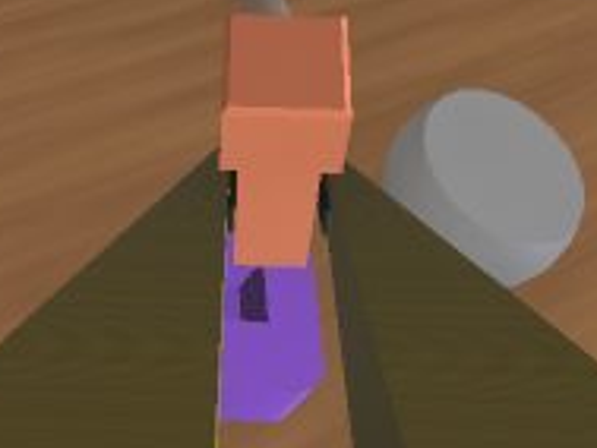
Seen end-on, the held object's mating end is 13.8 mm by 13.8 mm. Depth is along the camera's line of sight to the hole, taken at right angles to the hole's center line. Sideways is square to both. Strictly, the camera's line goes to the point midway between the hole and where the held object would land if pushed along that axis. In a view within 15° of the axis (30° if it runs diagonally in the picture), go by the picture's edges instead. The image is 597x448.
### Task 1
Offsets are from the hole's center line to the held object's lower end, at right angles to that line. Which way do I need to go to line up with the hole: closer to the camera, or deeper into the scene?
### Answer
Closer to the camera.
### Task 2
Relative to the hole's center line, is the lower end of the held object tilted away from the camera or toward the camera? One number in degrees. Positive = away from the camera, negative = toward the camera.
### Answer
+13
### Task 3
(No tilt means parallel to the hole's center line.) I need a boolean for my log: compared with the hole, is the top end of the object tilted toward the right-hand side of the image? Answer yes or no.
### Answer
no
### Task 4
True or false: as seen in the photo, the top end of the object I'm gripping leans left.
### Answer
True
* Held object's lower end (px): [269, 234]
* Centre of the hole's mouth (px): [231, 285]
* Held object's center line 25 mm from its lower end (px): [276, 169]
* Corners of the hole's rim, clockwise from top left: [196, 248], [263, 256], [268, 323], [198, 316]
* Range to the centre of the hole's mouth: 21.6 cm
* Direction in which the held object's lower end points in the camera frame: [-0.03, 0.64, 0.77]
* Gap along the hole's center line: 14.7 mm
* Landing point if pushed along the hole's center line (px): [244, 268]
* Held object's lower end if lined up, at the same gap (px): [257, 251]
